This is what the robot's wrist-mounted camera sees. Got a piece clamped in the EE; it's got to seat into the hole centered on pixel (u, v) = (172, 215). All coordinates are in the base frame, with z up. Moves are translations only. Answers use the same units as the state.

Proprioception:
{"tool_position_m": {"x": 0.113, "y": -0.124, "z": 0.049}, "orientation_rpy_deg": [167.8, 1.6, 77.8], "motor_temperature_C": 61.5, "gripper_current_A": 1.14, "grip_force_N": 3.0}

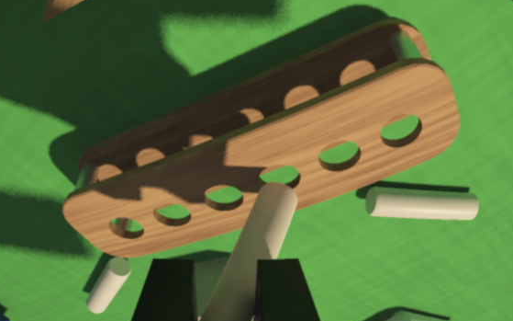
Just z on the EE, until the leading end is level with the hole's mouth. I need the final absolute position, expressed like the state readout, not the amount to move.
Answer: {"x": 0.113, "y": -0.124, "z": 0.046}

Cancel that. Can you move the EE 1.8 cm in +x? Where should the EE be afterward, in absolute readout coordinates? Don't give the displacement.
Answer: {"x": 0.131, "y": -0.124, "z": 0.049}
